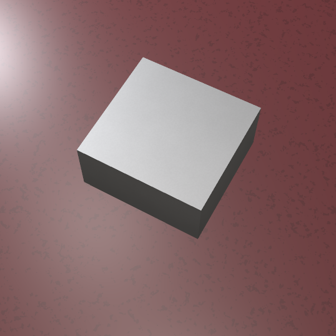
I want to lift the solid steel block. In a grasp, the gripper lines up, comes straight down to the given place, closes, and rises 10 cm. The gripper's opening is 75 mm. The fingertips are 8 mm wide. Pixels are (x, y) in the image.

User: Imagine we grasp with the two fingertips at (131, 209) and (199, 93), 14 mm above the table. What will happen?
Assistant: It's held firmly, and lifts cleanly.
